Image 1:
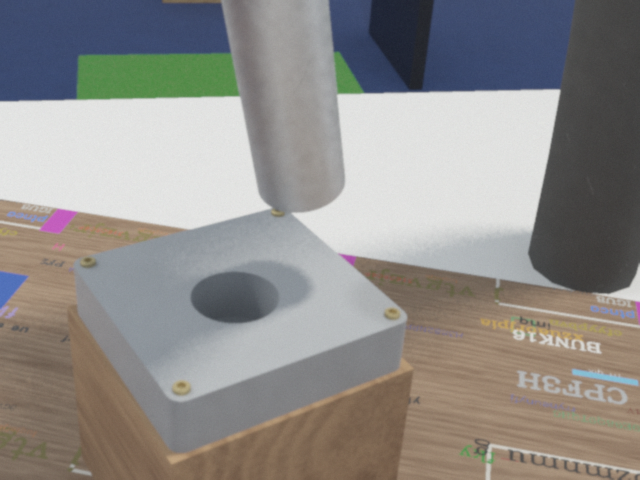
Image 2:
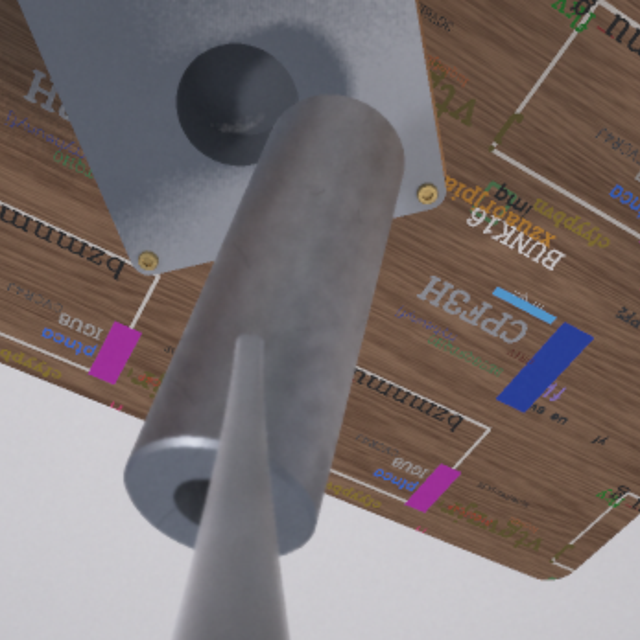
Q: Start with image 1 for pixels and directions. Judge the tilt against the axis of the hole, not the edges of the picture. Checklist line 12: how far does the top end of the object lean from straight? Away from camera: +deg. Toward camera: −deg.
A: -13°
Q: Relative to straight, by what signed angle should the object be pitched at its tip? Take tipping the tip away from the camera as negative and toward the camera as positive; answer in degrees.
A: +13°
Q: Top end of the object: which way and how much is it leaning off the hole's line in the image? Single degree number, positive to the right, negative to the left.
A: -9°
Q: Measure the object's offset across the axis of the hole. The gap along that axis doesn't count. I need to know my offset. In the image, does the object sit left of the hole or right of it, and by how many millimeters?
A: Right of it, 22.6 mm
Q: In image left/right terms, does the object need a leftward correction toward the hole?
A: Yes
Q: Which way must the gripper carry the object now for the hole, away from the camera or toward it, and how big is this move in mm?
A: Toward the camera, 11.1 mm.
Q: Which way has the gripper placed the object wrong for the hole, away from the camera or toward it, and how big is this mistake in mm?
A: Away from the camera, 11.1 mm.
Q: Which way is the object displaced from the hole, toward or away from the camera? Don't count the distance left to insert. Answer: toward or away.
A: away
